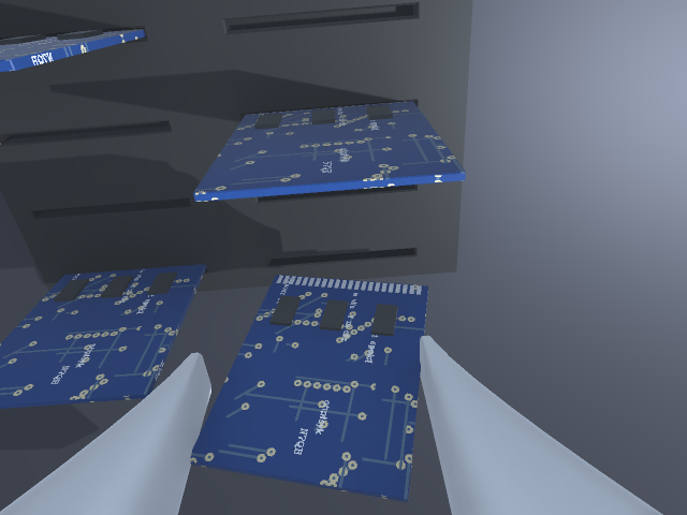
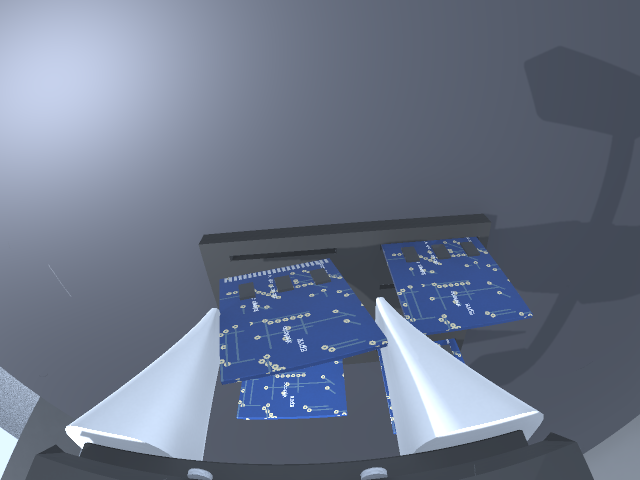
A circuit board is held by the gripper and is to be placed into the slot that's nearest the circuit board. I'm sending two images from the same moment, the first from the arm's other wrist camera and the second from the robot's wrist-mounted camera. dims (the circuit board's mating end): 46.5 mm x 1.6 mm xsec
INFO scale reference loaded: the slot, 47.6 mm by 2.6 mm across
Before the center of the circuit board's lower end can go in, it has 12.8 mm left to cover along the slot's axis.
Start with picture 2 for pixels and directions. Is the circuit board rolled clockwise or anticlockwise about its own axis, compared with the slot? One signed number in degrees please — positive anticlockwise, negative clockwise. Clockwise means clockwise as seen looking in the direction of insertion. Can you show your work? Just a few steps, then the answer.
Across its leading end, its midline runs from (221, 280) to (328, 259)
Matched to the slot, that would run from (221, 280) to (328, 259)
So it's rolled about 0°
Final answer: 0
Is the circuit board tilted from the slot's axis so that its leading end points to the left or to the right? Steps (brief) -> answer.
Leading end at (275, 270)
50 mm back along its center line: (299, 343)
If it were straight, that would be at (262, 366)
The difference has a component of 33.6 px to the right
At about 3.41 px/mm, that's 33.6 / 3.41 = 9.9 mm
Its back end leans asin(9.9 / 50) = 11° that way, so its leading end points to the left
Final answer: left
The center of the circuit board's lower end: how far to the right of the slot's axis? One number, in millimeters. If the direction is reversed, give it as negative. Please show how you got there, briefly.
Leading end at (275, 270), slot at (282, 255)
Gap along the axis ≈ 12.8 mm
Pushed straight in, it lands at (277, 253)
Its miss has a component of 4.9 px to the left
Scale that way ≈ 2.25 px/mm
Offset = 4.9 / 2.25 = 2.2 mm
Final answer: -2.2
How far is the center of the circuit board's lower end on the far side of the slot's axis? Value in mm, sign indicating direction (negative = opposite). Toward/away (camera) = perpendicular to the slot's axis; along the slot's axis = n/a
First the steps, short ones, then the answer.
Picture 2: leading end at (275, 270), slot at (282, 255)
Picture 1: leading end at (349, 281), slot at (341, 257)
Let g be the gap along the axis, d the offset away from picture 2's camera, and s the offset to the right in picture 2
s ≈ -2.2 mm
In picture 2 it looks 6.5 mm out along the axis: 0.55 g + 0.84 d + 0.01 s = 6.5
In picture 1 it looks 7.3 mm out along the axis: 0.51 g - 0.84 d - 0.18 s = 7.3
Solving: g = 12.7 mm, d = -0.5 mm
Final answer: -0.5
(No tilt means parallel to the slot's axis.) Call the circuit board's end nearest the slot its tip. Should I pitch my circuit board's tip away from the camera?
No.
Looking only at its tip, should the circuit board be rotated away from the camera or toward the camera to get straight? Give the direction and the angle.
Toward the camera, 12°
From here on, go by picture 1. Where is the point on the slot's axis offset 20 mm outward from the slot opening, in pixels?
(343, 293)
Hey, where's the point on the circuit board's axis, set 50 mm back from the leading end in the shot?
(305, 434)
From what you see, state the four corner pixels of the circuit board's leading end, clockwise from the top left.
(277, 274), (427, 285), (426, 289), (278, 278)
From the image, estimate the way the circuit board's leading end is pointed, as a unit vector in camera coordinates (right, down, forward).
[0.20, -0.63, 0.75]
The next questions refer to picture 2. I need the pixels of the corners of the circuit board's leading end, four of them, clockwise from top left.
(220, 278), (328, 258), (328, 261), (221, 282)
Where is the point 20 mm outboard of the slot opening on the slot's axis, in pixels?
(279, 282)
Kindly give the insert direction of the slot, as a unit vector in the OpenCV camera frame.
[-0.03, -0.51, 0.86]
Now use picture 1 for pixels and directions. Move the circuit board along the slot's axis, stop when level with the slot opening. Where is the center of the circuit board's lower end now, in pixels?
(348, 259)
